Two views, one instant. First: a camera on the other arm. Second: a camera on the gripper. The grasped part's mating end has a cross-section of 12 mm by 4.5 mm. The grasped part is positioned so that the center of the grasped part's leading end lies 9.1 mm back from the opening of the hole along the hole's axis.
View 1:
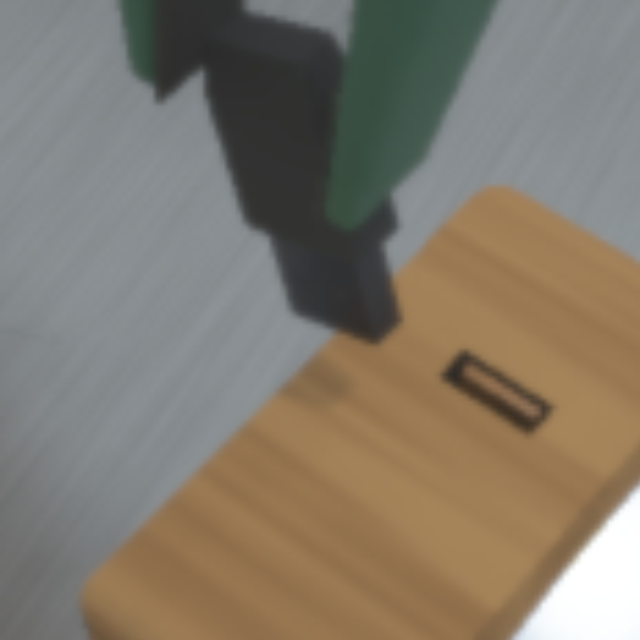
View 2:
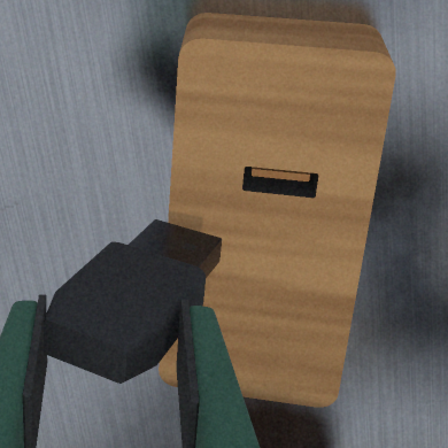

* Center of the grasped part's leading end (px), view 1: (346, 318)
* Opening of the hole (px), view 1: (496, 392)
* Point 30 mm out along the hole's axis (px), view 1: (518, 215)
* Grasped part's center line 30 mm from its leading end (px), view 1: (278, 74)
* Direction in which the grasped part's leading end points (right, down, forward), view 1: [0.22, 0.74, 0.64]
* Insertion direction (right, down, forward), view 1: [0.02, 0.56, 0.83]
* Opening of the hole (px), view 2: (279, 182)
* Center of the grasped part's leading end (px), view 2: (187, 239)
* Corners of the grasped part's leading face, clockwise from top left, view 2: (154, 218), (222, 237), (220, 262), (153, 241)
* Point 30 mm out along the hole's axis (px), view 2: (285, 289)
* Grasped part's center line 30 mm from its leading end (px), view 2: (98, 334)
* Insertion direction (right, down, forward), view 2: [0.17, -0.39, 0.91]
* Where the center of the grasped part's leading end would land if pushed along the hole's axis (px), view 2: (191, 211)
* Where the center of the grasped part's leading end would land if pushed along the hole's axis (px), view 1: (347, 367)
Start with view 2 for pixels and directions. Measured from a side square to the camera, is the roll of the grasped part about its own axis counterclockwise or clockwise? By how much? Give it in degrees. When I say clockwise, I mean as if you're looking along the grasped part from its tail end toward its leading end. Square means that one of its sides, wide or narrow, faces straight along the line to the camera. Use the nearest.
Counterclockwise, 32.5°
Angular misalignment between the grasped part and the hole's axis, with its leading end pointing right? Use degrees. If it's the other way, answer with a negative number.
18.5
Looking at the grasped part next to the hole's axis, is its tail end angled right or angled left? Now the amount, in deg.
Left, 18.5°
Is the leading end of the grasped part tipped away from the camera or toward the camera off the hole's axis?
Away
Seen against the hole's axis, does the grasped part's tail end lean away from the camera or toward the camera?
Toward
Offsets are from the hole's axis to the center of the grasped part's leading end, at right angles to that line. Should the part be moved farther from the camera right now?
No
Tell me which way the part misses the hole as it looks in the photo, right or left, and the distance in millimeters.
Left, 14.7 millimeters
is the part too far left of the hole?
yes
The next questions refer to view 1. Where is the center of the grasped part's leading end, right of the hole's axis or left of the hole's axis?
Left
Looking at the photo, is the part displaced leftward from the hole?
Yes
